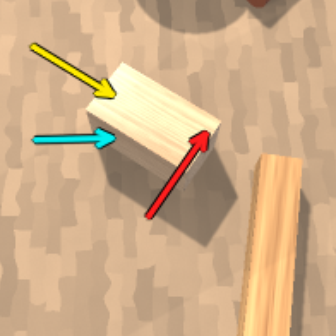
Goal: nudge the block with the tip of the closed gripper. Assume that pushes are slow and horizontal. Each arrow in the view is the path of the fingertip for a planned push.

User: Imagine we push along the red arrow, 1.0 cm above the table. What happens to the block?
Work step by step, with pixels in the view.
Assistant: The push goes from [148, 216] to [205, 134].
In the view, it goes mostly up.
The center of mass is at [153, 128]. Projected to the push's height, it's at [153, 133].
The push's line passes right of the center of mass.
Pushing up, right of the center of mass, turns it counterclockwise.
Answer: It slides, and turns counterclockwise by about 50° (seen from above).
